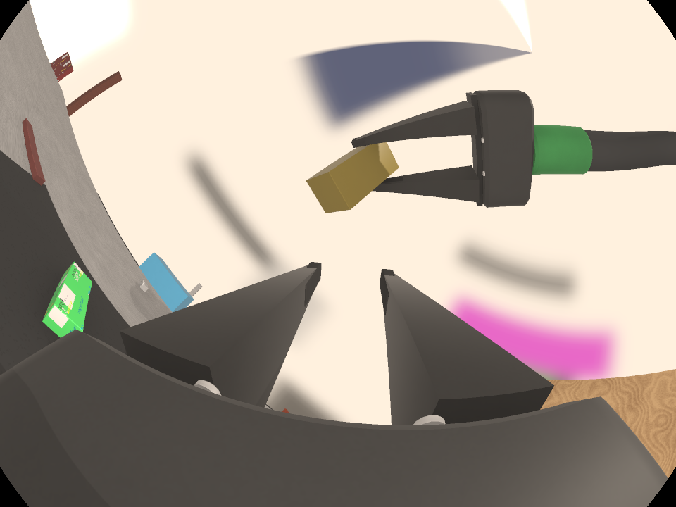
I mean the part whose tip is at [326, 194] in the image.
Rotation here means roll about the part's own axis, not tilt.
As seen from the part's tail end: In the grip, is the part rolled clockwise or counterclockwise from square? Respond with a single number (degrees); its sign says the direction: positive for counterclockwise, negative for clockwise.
-16
